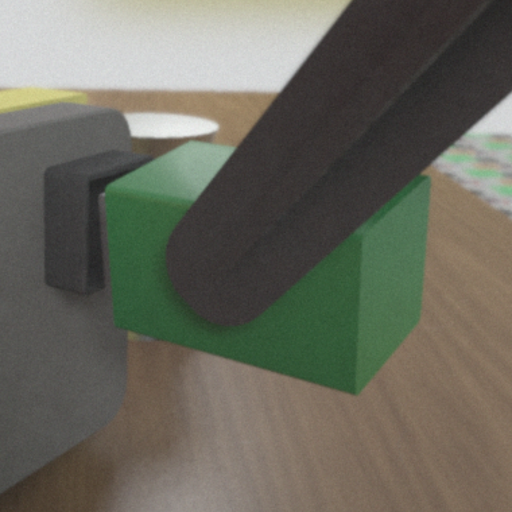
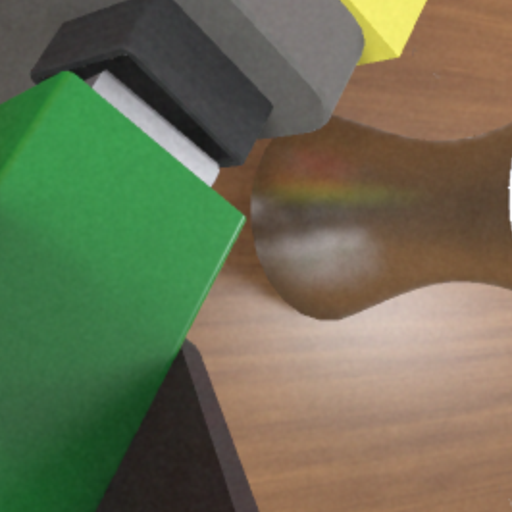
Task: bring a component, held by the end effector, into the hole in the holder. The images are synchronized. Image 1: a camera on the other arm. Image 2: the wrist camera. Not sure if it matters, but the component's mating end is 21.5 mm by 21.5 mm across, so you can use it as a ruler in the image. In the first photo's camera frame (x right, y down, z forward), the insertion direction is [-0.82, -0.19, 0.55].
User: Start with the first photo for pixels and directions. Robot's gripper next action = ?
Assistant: Roll the component 8° clockwise, as seen from its tail end. Then slide it straight in.

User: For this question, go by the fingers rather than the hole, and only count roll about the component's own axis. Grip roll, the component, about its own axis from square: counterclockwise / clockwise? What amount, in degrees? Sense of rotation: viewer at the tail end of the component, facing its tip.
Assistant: 0°

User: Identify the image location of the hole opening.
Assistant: x=121, y=224

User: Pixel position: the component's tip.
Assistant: x=130, y=226

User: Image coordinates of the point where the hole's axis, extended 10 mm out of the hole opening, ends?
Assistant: x=161, y=233

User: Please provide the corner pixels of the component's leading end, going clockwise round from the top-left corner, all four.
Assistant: x=98, y=196, x=155, y=164, x=160, y=253, x=105, y=290

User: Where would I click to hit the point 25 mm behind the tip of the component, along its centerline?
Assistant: x=237, y=249

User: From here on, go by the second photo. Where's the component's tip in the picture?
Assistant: x=124, y=131

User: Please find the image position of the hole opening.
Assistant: x=131, y=118

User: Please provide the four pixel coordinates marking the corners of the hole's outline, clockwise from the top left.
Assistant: x=38, y=80, x=126, y=56, x=231, y=160, x=134, y=171

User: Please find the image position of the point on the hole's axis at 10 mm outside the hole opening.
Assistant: x=98, y=173

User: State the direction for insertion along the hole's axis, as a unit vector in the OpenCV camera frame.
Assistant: [0.50, -0.78, 0.38]

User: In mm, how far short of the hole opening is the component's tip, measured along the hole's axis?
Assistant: 2.3 mm

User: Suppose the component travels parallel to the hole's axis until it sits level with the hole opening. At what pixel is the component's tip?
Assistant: x=131, y=119

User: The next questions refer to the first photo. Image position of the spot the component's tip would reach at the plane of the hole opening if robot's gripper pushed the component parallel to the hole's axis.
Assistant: x=121, y=224

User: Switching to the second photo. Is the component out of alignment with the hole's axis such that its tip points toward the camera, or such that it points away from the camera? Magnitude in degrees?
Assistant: 0°
